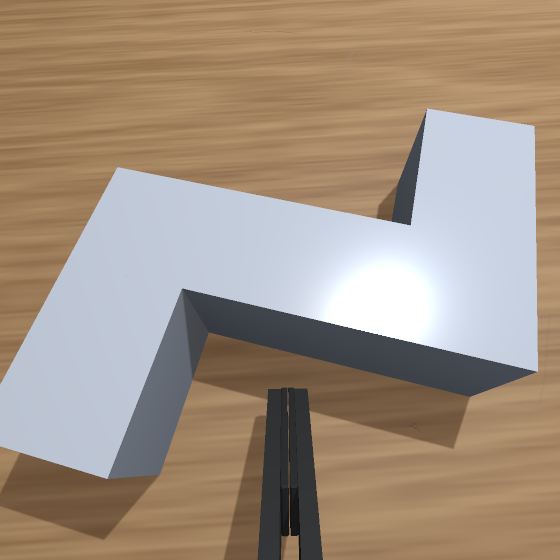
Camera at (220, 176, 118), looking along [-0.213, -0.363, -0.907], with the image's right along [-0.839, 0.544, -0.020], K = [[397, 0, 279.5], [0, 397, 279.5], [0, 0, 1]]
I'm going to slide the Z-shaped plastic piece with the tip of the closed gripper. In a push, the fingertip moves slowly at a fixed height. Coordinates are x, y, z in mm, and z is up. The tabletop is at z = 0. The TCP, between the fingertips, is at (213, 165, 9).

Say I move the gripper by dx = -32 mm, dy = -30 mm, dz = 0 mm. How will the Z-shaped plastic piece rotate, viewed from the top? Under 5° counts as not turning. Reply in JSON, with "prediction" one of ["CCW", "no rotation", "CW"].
{"prediction": "CCW"}

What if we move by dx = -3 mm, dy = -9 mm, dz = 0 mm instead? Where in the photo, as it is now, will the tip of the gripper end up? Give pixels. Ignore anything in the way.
(279, 372)
